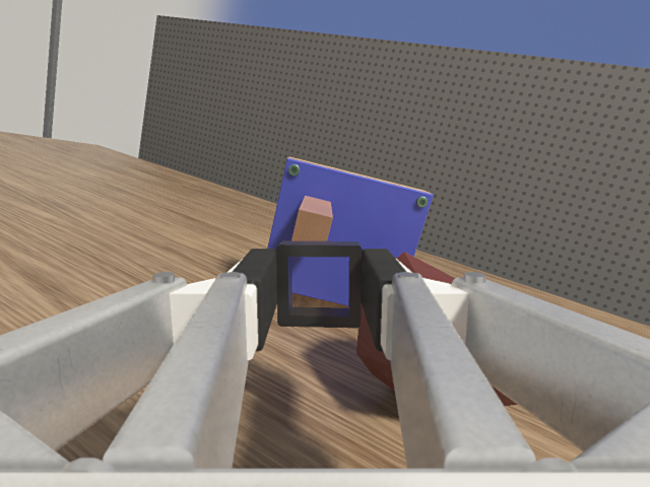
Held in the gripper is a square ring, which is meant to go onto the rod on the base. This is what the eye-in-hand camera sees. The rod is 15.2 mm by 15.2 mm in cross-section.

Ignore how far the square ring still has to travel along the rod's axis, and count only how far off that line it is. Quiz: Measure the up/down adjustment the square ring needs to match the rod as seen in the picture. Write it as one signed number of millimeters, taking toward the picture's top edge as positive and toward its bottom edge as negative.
+10 mm
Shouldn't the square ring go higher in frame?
Yes
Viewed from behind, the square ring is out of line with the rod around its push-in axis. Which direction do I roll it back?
Clockwise
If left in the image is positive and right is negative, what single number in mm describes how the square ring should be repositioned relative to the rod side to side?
+4 mm
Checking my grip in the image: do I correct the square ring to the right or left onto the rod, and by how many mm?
Left, 4 mm
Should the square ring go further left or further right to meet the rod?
left
